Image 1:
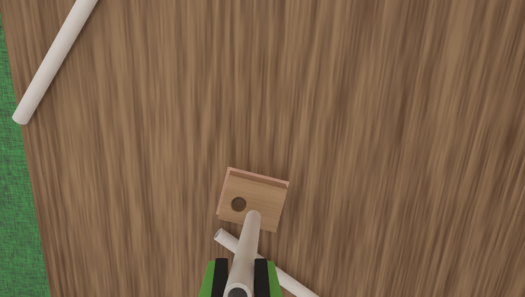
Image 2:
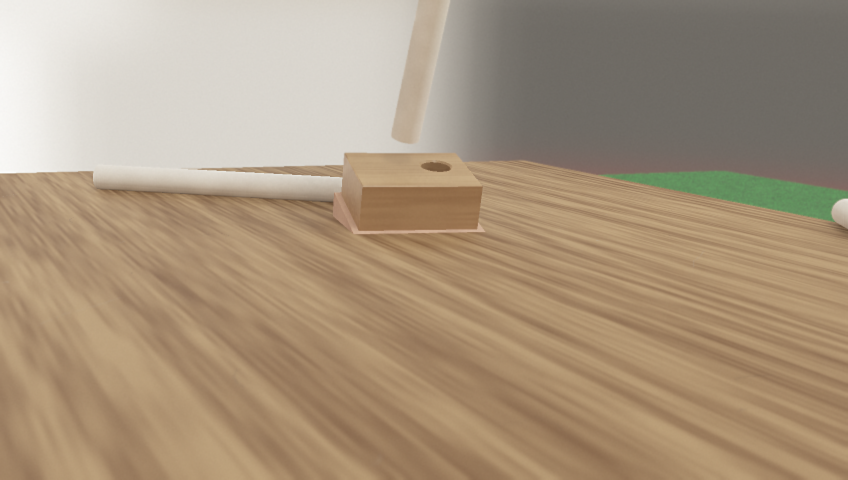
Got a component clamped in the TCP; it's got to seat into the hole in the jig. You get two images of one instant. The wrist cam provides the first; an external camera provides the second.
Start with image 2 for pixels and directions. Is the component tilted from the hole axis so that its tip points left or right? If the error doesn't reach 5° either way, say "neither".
left
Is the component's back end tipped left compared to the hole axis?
no
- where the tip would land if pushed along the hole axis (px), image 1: (253, 213)
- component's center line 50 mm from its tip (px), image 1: (249, 235)
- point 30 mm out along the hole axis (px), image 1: (238, 218)
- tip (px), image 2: (405, 137)
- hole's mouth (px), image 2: (435, 165)
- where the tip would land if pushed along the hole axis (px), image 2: (402, 162)
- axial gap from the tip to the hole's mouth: 9 mm
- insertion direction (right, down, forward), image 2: [-0.10, 0.91, 0.41]
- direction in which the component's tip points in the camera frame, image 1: [0.02, -0.04, 1.00]
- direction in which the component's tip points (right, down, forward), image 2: [-0.20, 0.87, 0.46]
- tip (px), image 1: (253, 217)
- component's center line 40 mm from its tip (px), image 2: (428, 28)
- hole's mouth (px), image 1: (238, 204)
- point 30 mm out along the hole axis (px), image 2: (444, 83)
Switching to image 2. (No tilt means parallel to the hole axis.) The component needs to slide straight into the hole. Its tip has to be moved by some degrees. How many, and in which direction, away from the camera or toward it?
4 degrees, toward the camera.
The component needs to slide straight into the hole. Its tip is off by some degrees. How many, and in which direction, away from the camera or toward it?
4 degrees, away from the camera.
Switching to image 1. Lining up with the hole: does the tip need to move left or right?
left
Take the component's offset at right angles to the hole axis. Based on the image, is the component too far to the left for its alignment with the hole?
No
